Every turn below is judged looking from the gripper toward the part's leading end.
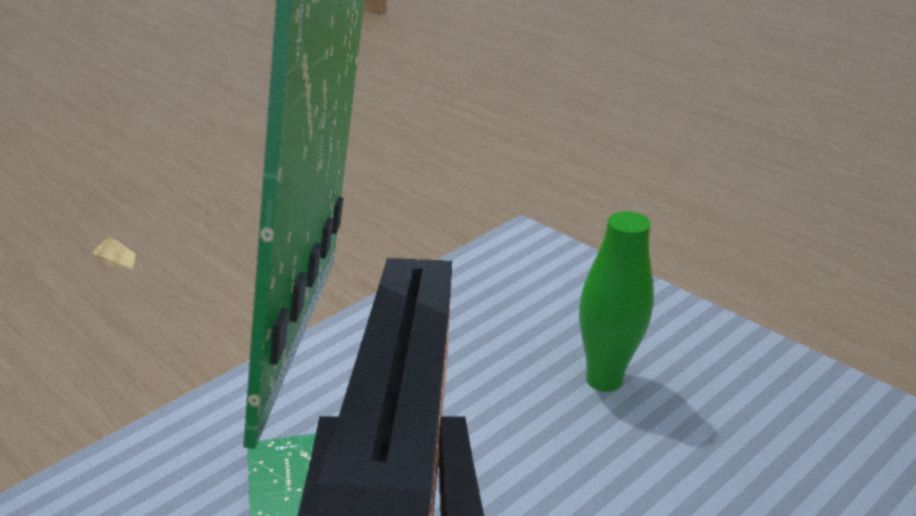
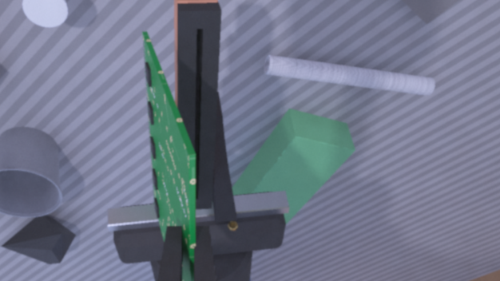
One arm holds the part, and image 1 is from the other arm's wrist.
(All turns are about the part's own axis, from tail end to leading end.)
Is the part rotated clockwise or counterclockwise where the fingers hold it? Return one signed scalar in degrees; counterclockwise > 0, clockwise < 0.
0
